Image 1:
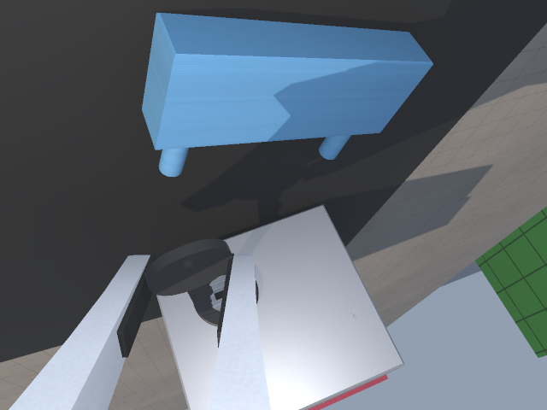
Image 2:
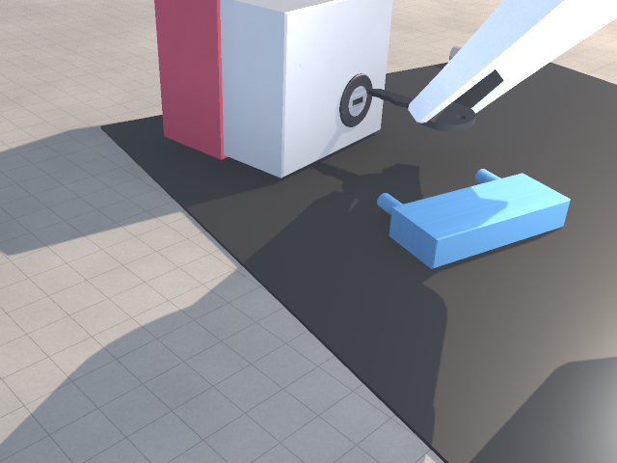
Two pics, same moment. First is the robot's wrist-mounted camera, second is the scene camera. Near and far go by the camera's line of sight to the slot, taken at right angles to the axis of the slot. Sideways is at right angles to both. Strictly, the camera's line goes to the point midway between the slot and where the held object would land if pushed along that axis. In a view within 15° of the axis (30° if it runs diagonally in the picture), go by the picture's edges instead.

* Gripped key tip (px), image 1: (208, 307)
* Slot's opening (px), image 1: (225, 293)
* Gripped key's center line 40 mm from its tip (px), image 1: (188, 264)
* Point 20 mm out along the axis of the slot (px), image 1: (219, 274)
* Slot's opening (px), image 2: (357, 101)
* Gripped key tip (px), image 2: (369, 91)
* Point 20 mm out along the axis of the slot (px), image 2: (397, 113)
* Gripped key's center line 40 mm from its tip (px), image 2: (451, 117)
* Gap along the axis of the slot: 1.1 mm
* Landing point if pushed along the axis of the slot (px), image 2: (367, 90)
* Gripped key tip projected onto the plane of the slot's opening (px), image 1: (208, 308)

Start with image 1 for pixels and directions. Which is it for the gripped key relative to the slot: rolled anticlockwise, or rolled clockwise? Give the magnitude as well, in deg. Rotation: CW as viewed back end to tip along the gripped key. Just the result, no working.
Anticlockwise, 3°

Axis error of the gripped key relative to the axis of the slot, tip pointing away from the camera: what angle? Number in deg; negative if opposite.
-1

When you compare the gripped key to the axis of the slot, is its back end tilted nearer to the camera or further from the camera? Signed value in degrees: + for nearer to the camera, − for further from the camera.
-1

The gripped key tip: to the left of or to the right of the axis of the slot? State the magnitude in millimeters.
Left, 7.1 mm

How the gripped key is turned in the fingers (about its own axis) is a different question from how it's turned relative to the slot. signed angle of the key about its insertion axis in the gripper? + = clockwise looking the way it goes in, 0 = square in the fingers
-24°

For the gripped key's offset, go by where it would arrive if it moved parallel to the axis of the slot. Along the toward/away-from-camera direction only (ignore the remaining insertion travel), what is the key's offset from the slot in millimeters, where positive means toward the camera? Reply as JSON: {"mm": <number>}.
{"mm": 2.7}

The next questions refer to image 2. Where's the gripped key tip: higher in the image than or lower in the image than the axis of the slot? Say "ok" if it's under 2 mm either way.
Higher
